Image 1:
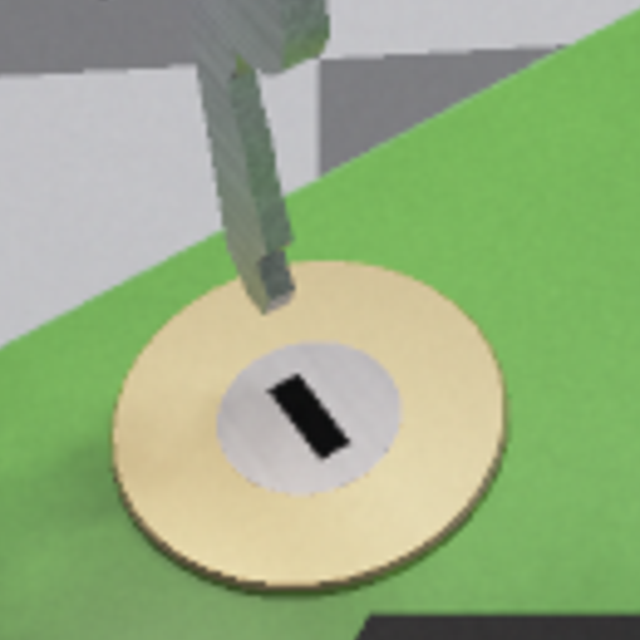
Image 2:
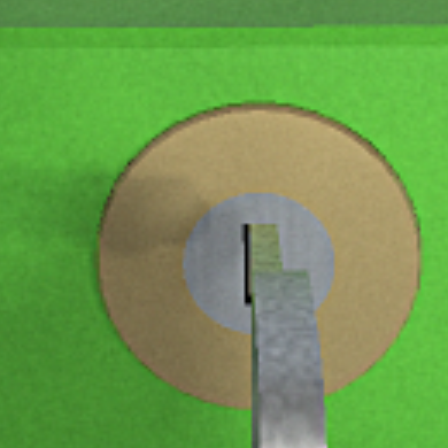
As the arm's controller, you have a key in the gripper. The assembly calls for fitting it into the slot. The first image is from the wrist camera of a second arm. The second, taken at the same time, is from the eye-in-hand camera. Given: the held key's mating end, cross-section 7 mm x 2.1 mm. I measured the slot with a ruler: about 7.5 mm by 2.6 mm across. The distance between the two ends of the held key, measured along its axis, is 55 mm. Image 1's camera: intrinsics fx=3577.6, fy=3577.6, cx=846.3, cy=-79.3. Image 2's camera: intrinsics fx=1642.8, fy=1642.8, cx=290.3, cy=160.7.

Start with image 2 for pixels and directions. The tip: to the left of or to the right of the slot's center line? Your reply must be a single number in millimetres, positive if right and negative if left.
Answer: 0.3

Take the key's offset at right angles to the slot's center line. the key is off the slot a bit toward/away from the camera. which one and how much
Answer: toward, 4.3 mm

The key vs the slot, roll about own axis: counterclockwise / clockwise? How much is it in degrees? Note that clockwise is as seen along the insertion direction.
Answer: 0°

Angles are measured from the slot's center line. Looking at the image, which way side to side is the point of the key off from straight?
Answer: Left

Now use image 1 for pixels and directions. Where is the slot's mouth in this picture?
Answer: x=309, y=416

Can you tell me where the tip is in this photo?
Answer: x=269, y=300

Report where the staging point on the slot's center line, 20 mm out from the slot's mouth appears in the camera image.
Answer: x=278, y=244

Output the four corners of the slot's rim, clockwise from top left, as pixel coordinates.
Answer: x=266, y=390, x=298, y=372, x=352, y=443, x=320, y=461

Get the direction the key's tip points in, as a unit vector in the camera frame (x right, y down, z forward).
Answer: [-0.02, 0.70, 0.71]

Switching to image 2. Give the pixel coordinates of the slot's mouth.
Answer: x=259, y=264

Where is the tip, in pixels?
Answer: x=262, y=254

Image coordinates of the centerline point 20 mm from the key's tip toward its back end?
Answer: x=271, y=351

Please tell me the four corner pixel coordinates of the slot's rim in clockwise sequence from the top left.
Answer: x=243, y=223, x=274, y=222, x=274, y=304, x=244, y=304

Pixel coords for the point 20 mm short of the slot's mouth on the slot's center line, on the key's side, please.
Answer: x=258, y=362

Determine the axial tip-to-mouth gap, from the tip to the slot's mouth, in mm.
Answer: 8.8 mm

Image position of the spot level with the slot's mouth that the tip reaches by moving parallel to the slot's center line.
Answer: x=262, y=216

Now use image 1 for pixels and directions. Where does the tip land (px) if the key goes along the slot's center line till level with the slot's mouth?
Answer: x=282, y=373

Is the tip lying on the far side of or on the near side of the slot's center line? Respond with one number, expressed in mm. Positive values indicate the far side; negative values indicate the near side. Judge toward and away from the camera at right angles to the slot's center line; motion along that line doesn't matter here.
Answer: 4.1

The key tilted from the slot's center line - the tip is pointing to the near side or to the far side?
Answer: Near side
